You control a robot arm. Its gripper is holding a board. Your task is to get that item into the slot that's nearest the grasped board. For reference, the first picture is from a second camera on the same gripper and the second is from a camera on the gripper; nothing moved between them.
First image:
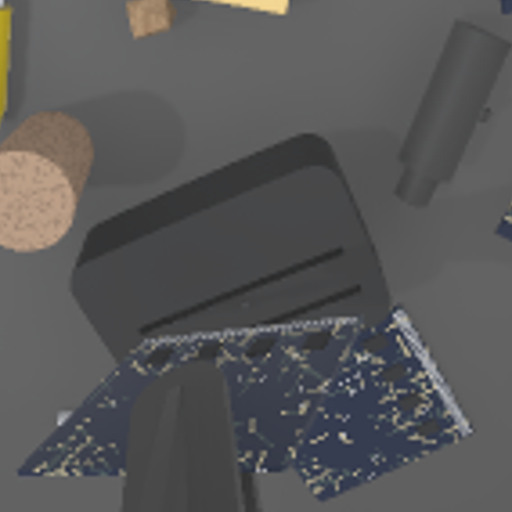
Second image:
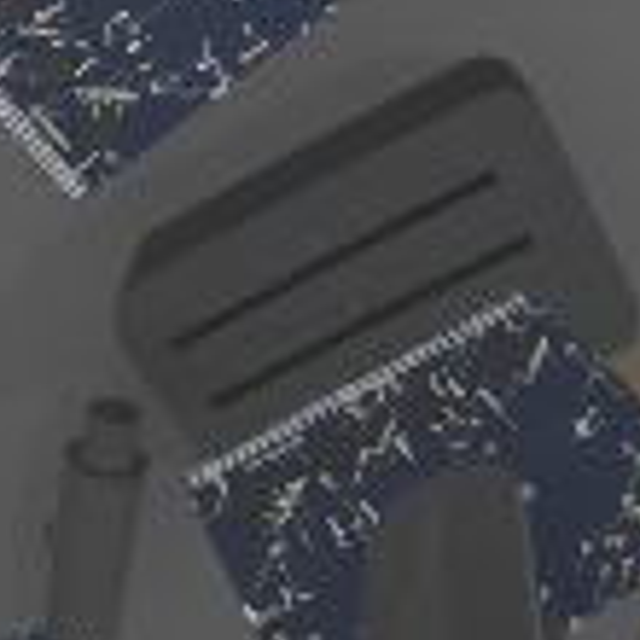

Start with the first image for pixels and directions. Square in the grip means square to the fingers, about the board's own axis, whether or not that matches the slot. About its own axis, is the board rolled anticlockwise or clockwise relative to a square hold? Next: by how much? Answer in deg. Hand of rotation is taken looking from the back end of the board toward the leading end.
6° clockwise
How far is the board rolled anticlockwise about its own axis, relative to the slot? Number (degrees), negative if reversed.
-8
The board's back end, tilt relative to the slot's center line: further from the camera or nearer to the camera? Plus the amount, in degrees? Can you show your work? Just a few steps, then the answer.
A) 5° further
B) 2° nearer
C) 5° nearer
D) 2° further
Leading end at (247,330)
10 mm back along its center line: (234,348)
If it were straight, that would be at (248,352)
The difference has a component of 2.9 px nearer to the camera
At about 3.41 px/mm, that's 2.9 / 3.41 = 0.9 mm
Its back end leans asin(0.9 / 10) = 5° that way, so its leading end points further from the camera
Final answer: C
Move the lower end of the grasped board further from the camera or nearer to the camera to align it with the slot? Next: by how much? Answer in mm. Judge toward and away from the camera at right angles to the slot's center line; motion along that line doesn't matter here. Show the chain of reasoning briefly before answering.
The first image: leading end at (247,330), slot at (238,292)
The second image: leading end at (355,385), slot at (366,324)
Let g be the gap along the axis, d the offset away from the first image's camera, and s the offset to the right in the first image
s ≈ 2.4 mm
In the first image it looks 9.8 mm out along the axis: 0.49 g + 0.87 d - 0.01 s = 9.8
In the second image it looks 9.3 mm out along the axis: 0.41 g - 0.91 d = 9.3
Solving: g = 21.2 mm, d = -0.7 mm
Final answer: 0.7 mm further
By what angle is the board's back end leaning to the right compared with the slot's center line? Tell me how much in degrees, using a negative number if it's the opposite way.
-20
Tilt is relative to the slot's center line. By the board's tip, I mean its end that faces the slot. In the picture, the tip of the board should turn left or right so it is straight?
left
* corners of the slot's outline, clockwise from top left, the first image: (140,328), (340,248), (343,254), (143,334)
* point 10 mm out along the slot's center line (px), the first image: (238,310)
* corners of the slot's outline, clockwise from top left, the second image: (209,400), (525,236), (531,247), (216,410)
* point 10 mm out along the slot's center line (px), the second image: (368,349)
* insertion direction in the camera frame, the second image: [-0.11, -0.54, 0.84]
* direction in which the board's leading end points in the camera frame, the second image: [-0.44, -0.55, 0.71]
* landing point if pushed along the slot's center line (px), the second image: (352,329)
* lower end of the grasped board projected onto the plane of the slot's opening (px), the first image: (247,289)
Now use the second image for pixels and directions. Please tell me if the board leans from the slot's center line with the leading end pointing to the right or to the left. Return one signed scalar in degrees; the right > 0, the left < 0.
-20
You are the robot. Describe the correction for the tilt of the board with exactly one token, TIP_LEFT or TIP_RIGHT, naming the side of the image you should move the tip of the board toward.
TIP_RIGHT
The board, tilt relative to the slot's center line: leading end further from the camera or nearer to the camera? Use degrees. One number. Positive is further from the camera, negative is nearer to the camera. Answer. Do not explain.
-5
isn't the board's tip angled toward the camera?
yes
